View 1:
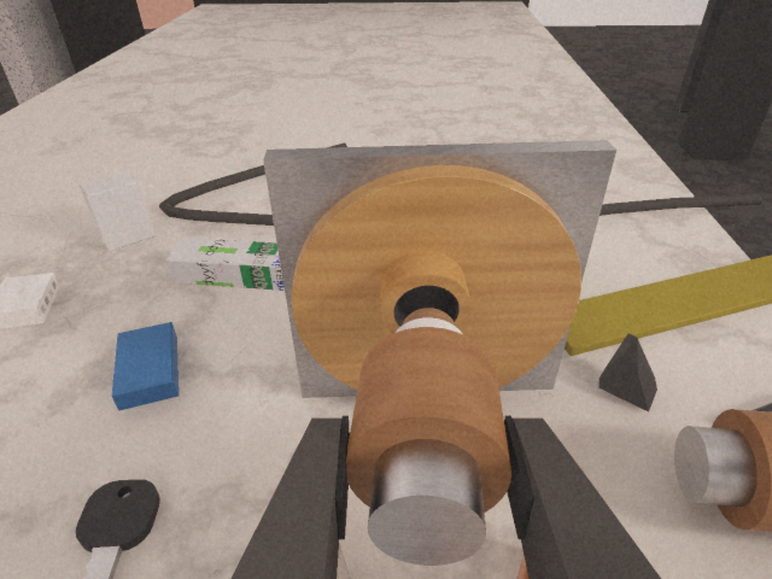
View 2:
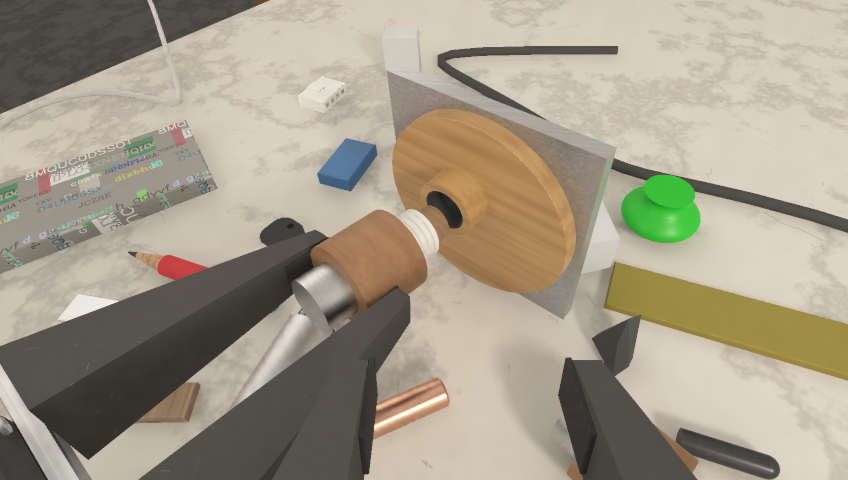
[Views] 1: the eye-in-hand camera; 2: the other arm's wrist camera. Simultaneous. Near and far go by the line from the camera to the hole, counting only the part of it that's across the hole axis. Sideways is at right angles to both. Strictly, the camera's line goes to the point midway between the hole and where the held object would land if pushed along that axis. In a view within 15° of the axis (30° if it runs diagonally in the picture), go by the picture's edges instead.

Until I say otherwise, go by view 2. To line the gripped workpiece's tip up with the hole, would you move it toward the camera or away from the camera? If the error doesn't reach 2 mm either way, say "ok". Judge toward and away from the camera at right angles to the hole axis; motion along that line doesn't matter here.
ok
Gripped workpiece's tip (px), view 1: [428, 329]
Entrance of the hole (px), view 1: [426, 311]
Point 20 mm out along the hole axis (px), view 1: [434, 362]
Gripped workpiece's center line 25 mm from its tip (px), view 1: [427, 393]
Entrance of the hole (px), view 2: [444, 210]
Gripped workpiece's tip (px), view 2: [436, 221]
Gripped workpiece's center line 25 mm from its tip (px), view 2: [388, 253]
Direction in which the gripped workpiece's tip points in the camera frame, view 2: [0.72, -0.50, 0.49]
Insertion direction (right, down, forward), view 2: [0.63, -0.61, 0.48]
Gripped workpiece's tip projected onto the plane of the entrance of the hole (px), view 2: [444, 213]
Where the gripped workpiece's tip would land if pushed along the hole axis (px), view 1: [426, 316]

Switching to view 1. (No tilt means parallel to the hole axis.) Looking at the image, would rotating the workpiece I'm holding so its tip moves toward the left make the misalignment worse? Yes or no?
No

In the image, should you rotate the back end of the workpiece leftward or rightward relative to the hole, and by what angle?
Rightward, 5.5°
